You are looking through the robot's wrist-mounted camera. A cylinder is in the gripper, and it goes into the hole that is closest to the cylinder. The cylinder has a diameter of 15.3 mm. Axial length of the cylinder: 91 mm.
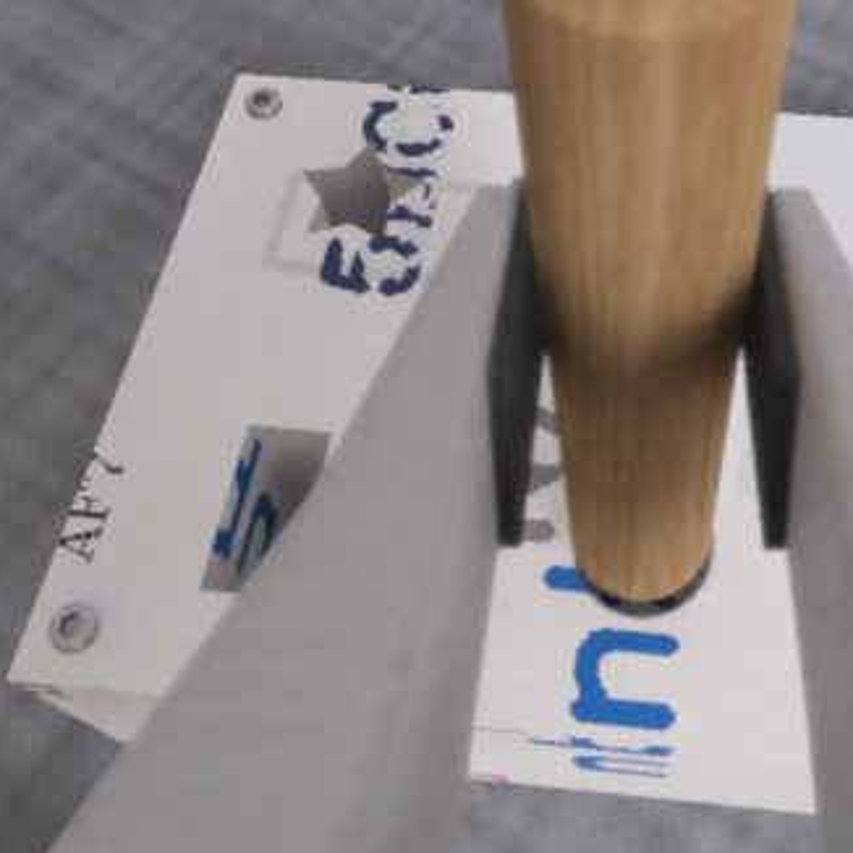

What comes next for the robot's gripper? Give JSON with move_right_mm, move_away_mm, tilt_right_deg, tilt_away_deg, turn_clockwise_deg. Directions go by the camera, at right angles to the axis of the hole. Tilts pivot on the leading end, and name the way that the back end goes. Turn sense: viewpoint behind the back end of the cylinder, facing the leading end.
{"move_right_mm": 0.0, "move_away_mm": 0.0, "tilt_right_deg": 0, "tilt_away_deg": 0, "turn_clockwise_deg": 0}
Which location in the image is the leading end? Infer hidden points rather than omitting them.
(641, 532)
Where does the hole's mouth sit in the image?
(641, 542)
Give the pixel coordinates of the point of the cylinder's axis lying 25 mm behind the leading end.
(642, 443)
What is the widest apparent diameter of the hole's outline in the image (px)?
139
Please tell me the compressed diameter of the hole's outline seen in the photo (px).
138
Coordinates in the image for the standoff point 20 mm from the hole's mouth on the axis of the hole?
(641, 476)
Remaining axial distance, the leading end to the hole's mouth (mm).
3.4 mm
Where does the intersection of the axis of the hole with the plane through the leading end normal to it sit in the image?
(641, 532)
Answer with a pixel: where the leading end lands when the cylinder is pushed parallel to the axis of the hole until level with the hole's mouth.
(641, 543)
